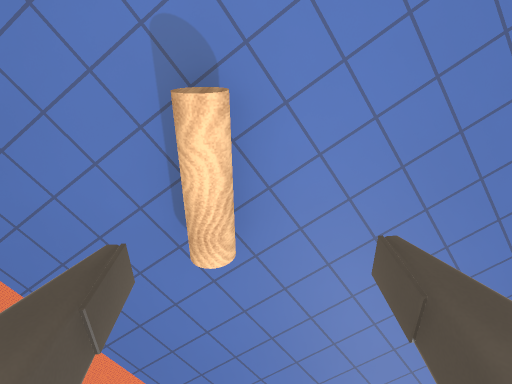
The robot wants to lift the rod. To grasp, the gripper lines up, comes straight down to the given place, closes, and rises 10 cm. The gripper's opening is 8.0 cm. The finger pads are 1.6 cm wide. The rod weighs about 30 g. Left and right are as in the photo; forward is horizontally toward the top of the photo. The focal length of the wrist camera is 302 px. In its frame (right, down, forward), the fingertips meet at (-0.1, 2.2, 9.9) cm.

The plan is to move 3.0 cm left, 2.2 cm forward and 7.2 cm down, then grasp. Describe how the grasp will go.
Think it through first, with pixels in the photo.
Open fingertips: (112, 140) and (269, 136)
Their height above the table: 0.7 cm
Way in: clear.
The fingers overlap it by 2.0 cm from their tips.
Width at the pads: 2.6 cm
Once gripped, the pads press on it head-on.
Weight: about 30 g
Center of mass: (207, 182), 2.2 cm horizontally from the middle of where it's gripped
The pads can hold that.
Answer: It's held firmly, and lifts cleanly.
